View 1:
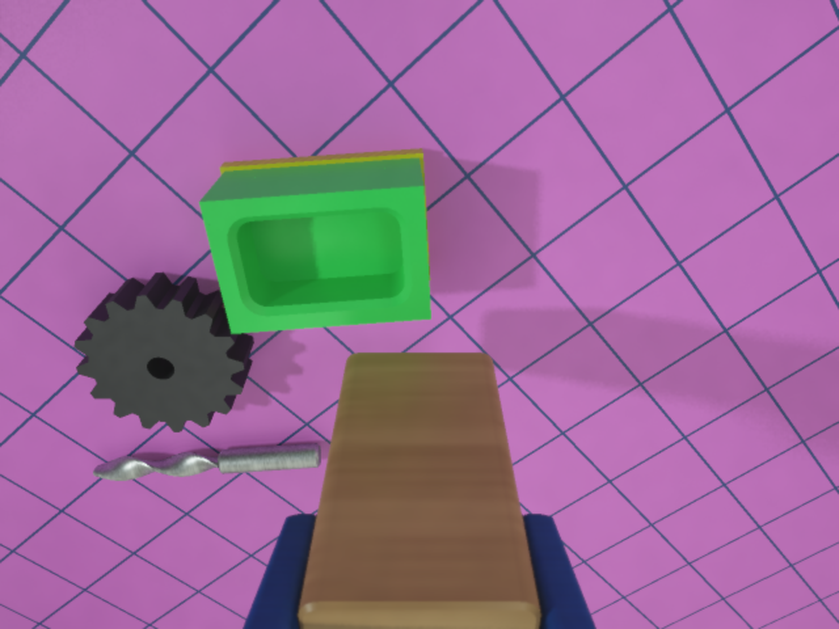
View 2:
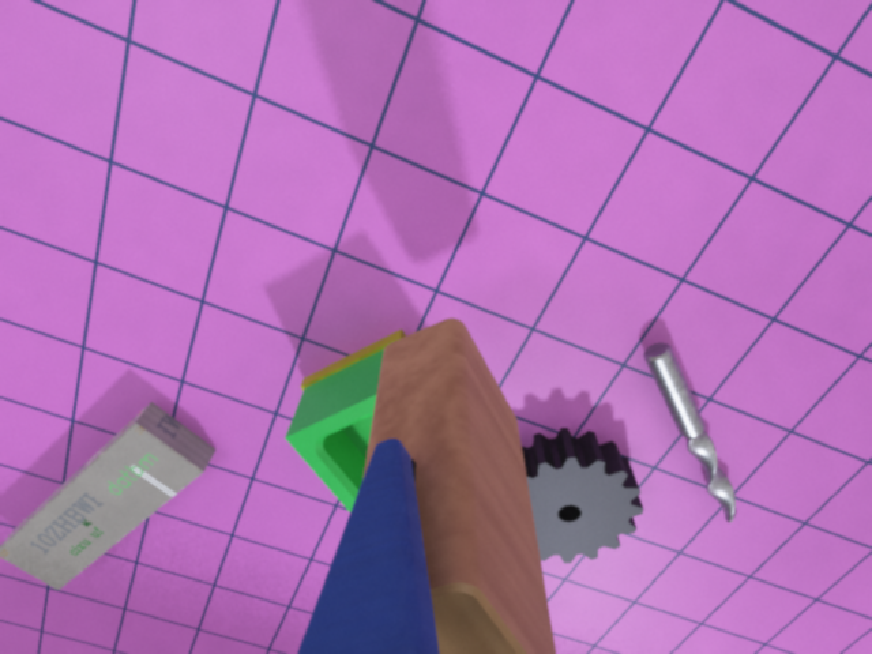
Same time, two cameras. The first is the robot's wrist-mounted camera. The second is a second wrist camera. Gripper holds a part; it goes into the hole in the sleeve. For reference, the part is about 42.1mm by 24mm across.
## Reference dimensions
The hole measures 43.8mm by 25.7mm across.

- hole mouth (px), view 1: (322, 264)
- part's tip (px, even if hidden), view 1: (419, 385)
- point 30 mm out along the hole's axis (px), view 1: (309, 319)
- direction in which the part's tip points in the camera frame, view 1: [0.00, -0.49, 0.87]
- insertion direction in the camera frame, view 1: [-0.04, -0.49, 0.87]
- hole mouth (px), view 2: (386, 476)
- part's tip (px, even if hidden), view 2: (452, 387)
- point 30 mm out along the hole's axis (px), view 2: (375, 551)
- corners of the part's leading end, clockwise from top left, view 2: (383, 347), (457, 316), (516, 423), (448, 448)
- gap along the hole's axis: 6.4 mm
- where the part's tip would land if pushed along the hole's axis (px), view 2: (452, 374)
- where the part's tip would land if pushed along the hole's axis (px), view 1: (418, 372)

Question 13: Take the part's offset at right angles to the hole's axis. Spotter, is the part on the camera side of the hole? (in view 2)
Yes

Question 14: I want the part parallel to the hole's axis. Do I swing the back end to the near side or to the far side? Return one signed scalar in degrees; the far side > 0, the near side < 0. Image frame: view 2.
-2.0

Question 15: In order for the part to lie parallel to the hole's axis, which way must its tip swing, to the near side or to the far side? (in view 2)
far side

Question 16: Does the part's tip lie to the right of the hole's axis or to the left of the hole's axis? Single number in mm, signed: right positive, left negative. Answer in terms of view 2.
17.2

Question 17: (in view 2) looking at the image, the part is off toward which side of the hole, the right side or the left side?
the right side

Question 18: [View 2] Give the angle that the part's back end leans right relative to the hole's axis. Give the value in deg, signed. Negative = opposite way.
1.4

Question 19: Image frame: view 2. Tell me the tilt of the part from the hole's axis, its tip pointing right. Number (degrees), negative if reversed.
-1.4

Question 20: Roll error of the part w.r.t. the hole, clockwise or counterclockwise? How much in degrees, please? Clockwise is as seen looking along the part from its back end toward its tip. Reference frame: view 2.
clockwise, 3.4°

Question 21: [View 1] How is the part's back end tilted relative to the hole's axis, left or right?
left

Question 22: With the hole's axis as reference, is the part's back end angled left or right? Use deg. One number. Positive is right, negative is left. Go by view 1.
-2.4
